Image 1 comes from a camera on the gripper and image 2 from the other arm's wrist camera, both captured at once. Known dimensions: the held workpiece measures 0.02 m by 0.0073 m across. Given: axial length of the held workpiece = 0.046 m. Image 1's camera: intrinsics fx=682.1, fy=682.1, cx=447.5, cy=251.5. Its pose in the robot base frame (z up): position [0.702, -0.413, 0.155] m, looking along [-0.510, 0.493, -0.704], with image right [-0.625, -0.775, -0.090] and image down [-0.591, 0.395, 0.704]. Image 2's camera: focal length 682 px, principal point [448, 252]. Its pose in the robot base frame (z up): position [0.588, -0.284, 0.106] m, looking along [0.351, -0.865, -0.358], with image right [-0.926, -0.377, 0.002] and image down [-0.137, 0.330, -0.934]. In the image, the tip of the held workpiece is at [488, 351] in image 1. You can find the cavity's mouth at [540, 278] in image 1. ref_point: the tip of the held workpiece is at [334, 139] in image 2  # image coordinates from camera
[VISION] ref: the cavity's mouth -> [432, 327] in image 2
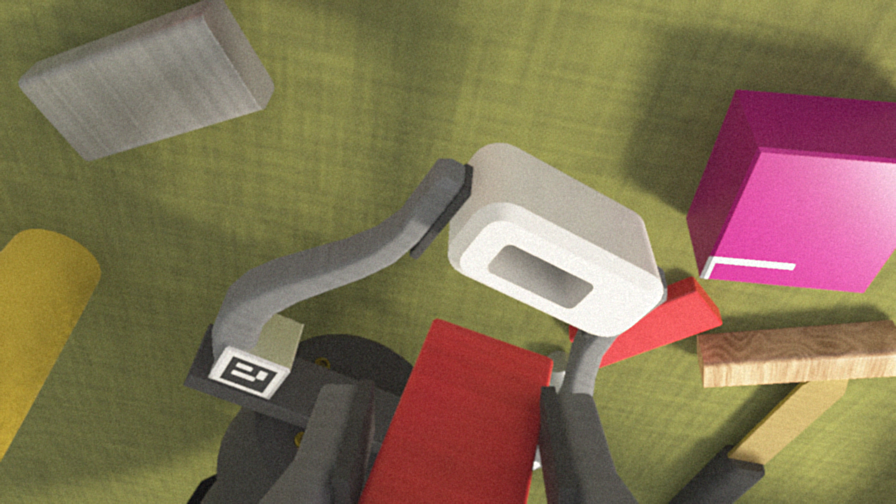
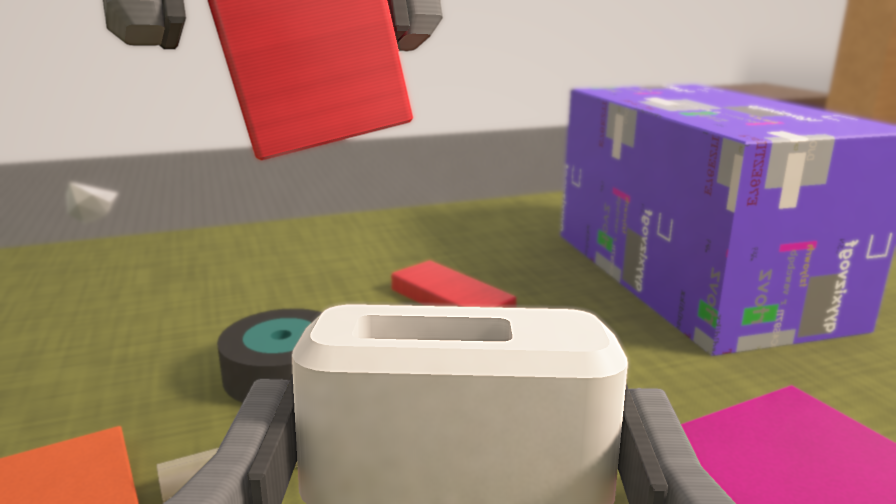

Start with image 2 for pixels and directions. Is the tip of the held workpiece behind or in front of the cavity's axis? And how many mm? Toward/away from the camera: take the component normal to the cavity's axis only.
2.0 mm behind
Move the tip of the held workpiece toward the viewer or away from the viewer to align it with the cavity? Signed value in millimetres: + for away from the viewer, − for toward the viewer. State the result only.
-2.0
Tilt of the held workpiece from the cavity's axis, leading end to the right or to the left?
Right
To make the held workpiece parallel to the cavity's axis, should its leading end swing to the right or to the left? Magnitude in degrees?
13° left
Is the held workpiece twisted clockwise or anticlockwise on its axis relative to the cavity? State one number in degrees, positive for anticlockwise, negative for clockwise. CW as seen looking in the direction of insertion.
+18
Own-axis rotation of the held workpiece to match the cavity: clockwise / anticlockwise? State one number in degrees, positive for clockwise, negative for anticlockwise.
+18
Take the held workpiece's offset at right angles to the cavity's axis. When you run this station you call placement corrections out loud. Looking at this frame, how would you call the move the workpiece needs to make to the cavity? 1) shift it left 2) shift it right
2
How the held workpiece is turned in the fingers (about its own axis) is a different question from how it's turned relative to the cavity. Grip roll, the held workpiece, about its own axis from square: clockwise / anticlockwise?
Clockwise
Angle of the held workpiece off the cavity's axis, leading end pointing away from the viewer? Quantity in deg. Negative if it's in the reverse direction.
+1
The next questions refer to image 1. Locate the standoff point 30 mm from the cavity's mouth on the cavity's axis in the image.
[553, 405]
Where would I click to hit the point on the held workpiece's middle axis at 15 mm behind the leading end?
[467, 423]
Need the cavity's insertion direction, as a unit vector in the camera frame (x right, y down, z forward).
[0.04, -0.65, 0.76]
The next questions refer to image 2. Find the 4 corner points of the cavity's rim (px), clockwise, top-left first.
[359, 314], [509, 318], [513, 341], [349, 338]
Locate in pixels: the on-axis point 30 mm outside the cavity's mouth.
[435, 100]
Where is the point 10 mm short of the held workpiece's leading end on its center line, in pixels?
[313, 58]
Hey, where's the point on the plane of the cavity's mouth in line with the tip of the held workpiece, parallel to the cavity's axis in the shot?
[340, 324]
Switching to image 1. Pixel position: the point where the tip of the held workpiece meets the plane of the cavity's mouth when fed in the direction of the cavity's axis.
[487, 249]
